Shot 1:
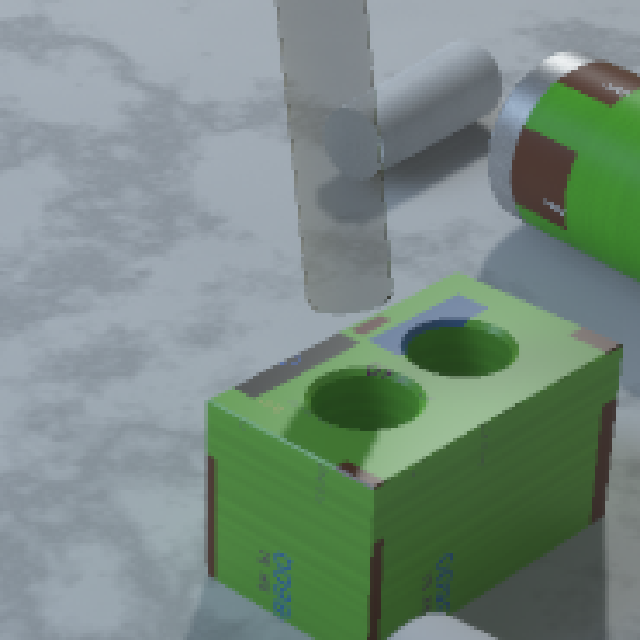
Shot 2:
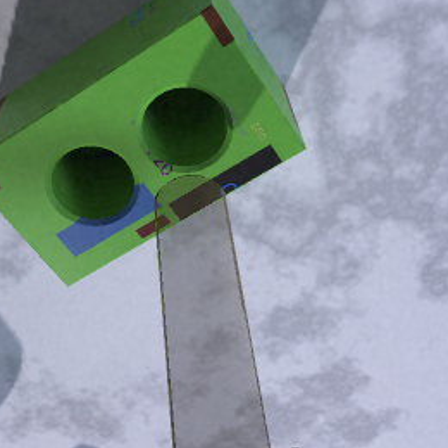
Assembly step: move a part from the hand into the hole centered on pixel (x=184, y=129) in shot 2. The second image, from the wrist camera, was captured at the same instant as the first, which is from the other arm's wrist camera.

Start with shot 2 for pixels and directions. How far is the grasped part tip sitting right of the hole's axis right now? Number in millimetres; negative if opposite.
0.4
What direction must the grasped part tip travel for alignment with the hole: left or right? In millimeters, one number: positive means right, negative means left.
-0.4
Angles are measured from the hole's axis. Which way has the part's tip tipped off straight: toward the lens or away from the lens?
Toward the lens, by 14°.
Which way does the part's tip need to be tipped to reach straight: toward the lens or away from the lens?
Away from the lens, by 14°.
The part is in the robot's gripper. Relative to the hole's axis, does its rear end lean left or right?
Right
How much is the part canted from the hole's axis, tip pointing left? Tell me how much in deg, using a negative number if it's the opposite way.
4
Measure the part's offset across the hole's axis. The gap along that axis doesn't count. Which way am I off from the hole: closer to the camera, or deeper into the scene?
Deeper into the scene.
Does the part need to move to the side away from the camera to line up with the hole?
No
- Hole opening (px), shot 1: (365, 398)
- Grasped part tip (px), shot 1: (350, 302)
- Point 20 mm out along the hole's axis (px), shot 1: (370, 278)
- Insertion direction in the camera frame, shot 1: [0.00, 0.83, 0.55]
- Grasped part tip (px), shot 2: (189, 199)
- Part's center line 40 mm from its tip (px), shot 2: (214, 396)
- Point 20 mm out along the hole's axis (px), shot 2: (186, 180)
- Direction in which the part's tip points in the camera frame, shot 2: [-0.09, -0.66, 0.74]
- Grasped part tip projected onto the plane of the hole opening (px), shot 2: (188, 168)
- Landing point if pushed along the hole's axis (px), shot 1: (348, 371)
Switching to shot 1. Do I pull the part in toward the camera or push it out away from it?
Pull it in toward the camera, 7.6 mm.
